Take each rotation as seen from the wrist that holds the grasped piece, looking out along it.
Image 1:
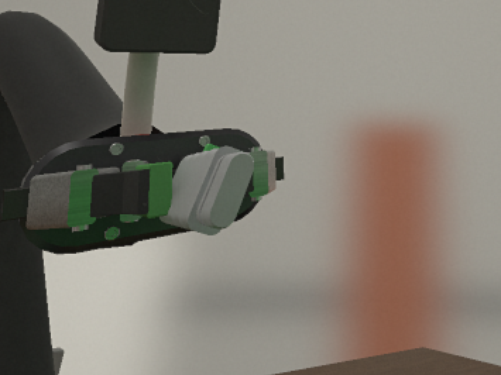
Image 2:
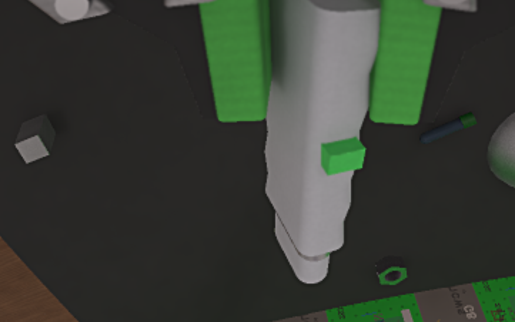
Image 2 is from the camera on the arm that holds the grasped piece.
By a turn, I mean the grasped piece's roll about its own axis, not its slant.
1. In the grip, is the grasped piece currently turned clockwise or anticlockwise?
anticlockwise
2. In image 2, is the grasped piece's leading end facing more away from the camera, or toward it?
away
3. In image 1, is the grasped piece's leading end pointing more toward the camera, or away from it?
toward
